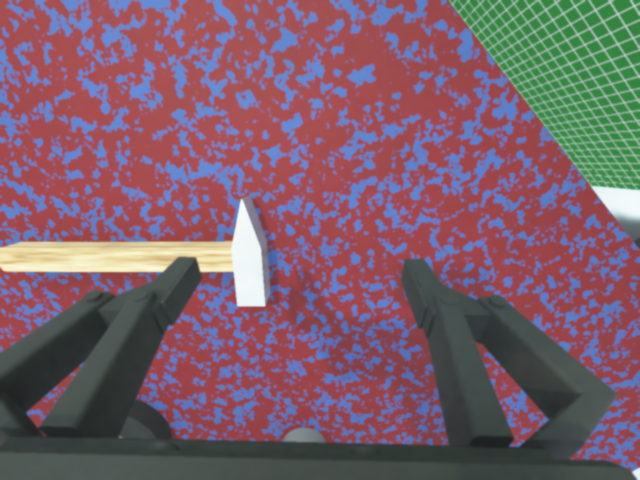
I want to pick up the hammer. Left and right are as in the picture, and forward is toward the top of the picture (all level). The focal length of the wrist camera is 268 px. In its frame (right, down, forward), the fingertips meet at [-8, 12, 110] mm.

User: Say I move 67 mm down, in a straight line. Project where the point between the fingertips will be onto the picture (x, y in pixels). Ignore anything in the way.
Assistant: [309, 229]

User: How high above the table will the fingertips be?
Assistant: 34 mm

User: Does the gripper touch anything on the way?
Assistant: No.
